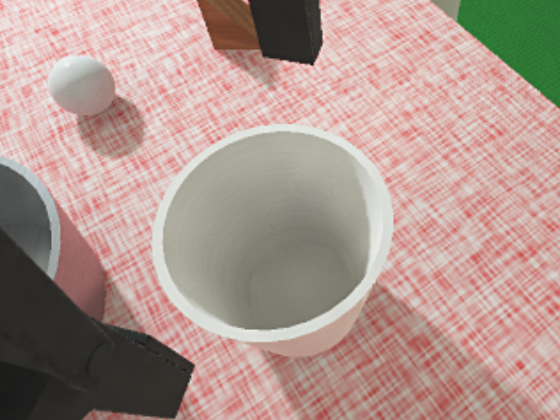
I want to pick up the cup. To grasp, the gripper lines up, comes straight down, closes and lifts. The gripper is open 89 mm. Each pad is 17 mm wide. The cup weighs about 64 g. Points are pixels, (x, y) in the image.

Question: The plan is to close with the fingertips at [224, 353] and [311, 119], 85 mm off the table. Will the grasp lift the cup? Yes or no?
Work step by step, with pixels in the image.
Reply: Way in: clear.
Between the pads: nothing. They close 3 mm short of it.
Answer: No
